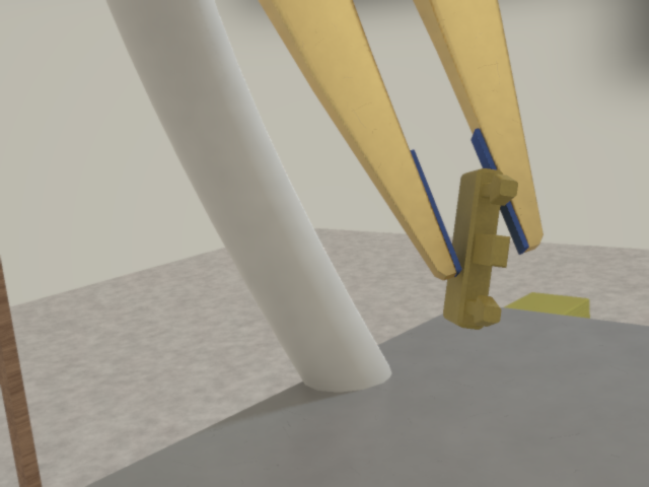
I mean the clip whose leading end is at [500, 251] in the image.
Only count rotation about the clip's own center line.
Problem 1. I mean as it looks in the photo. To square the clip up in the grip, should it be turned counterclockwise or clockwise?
counterclockwise
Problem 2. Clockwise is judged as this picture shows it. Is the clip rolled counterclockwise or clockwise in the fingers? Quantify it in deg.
clockwise, 26°
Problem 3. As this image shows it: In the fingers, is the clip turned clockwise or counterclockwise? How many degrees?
clockwise, 26°
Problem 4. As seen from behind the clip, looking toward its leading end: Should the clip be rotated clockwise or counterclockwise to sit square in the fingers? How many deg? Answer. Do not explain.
clockwise, 26°
